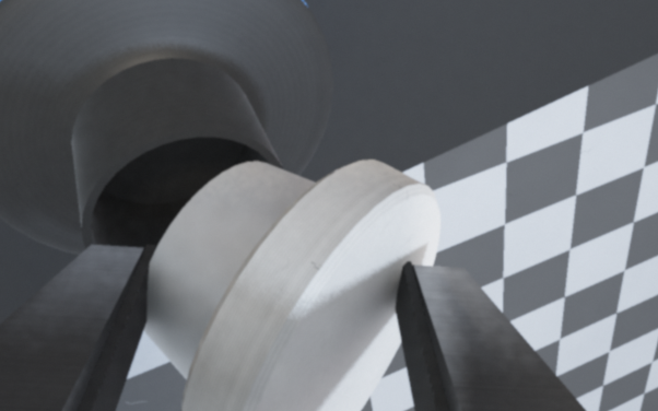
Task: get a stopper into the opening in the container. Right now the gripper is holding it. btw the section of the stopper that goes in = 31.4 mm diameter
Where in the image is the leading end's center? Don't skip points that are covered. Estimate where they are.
(218, 252)
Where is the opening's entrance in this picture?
(190, 215)
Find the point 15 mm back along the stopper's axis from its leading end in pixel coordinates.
(301, 309)
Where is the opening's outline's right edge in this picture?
(279, 184)
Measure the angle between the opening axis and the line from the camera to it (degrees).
43
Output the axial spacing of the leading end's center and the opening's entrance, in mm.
19
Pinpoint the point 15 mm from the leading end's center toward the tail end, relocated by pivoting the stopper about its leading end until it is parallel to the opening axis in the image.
(246, 336)
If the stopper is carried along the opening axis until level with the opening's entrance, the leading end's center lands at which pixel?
(191, 172)
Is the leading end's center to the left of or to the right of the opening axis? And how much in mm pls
2 mm right
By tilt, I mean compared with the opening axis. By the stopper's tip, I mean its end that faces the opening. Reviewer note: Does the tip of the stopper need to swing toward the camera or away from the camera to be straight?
The tip needs to swing 8° away from the camera.
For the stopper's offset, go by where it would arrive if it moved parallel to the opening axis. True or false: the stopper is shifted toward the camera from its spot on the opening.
True
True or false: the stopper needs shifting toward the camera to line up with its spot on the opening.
False
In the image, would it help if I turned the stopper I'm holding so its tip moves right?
Yes
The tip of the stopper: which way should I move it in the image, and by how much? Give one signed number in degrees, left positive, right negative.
-31°
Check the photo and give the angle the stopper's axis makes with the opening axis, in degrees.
32
